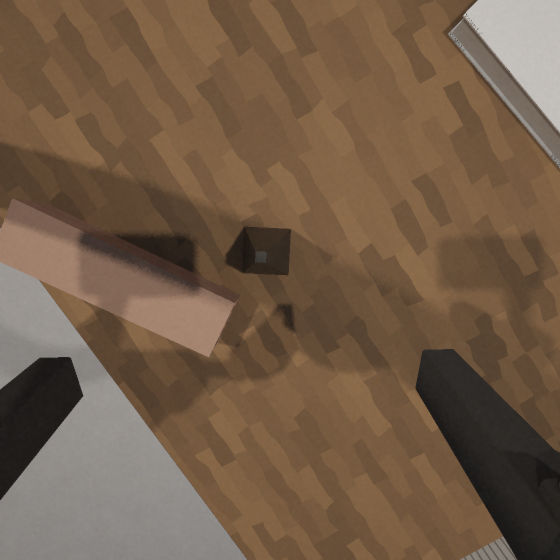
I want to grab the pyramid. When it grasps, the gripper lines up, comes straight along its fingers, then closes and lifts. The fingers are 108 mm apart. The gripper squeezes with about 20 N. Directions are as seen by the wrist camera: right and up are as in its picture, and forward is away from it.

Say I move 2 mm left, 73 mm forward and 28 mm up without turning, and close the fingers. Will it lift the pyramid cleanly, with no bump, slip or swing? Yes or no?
No

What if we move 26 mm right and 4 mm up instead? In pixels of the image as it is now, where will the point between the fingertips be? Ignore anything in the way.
(331, 362)

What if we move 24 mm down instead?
(248, 451)

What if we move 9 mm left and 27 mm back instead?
(199, 408)

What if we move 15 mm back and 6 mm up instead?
(242, 367)
